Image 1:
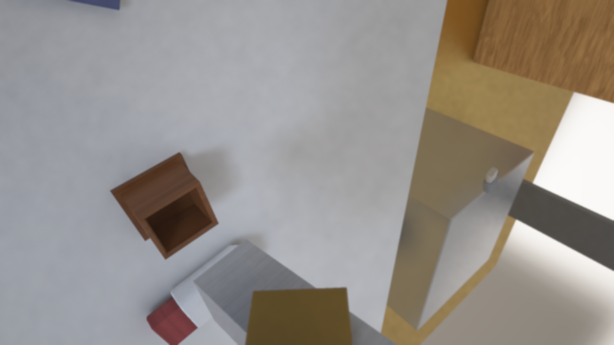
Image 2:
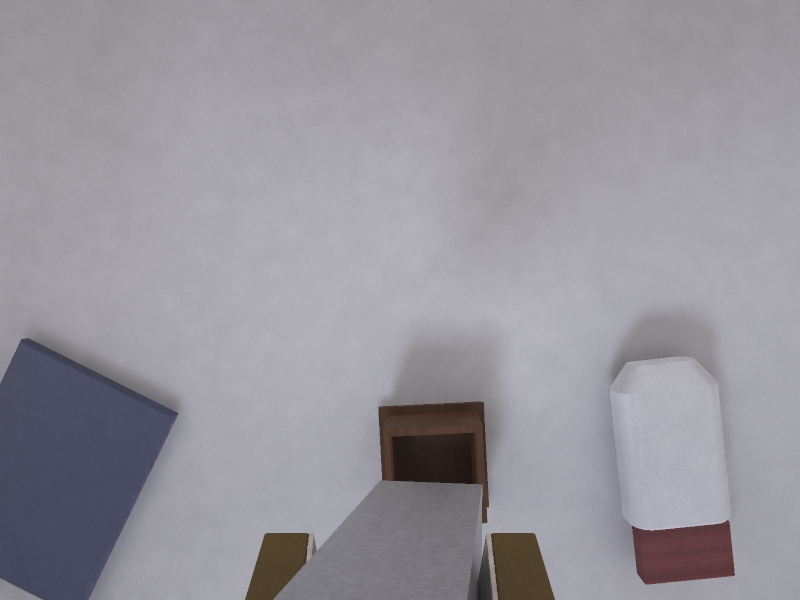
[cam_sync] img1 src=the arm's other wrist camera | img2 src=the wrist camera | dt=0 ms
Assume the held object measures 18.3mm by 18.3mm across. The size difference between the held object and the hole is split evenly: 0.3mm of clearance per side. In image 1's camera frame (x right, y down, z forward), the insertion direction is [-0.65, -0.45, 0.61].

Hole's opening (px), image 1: [182, 221]
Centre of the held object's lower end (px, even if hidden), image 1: [228, 278]
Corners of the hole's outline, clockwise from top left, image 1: [145, 219], [196, 188], [213, 223], [168, 253]
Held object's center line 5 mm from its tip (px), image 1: [238, 287]
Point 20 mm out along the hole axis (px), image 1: [210, 255]
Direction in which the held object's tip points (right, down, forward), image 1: [-0.70, -0.31, 0.64]
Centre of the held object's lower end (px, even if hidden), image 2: [431, 532]
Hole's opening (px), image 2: [435, 476]
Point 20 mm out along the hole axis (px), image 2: [438, 505]
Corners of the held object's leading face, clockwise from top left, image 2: [387, 485], [476, 489], [476, 581], [386, 576]
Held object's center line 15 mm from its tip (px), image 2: [421, 559]
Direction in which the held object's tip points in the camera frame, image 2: [0.15, 0.07, 0.99]
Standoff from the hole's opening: 32.6 mm
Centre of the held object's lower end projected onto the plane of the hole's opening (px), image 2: [428, 479]
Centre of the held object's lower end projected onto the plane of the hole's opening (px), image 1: [178, 219]
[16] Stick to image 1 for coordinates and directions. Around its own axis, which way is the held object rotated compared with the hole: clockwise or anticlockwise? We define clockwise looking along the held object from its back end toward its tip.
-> Clockwise
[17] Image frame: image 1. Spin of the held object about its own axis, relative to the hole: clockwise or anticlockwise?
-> Clockwise
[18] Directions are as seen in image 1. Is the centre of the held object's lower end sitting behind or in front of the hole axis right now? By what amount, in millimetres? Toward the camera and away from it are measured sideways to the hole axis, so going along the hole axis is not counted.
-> 1.8 mm in front
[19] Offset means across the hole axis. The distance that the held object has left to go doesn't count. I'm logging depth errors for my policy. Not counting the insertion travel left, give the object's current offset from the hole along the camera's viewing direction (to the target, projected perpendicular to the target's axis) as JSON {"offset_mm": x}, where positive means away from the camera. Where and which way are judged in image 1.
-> {"offset_mm": -1.8}
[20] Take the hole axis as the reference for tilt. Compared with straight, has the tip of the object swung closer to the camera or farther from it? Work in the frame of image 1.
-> farther
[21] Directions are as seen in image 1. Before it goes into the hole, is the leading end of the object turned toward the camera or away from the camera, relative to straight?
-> away
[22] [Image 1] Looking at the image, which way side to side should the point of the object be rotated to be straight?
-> Right
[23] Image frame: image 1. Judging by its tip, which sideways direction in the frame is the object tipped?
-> Left
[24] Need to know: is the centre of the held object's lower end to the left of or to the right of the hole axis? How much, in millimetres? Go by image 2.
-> 1.7 mm left
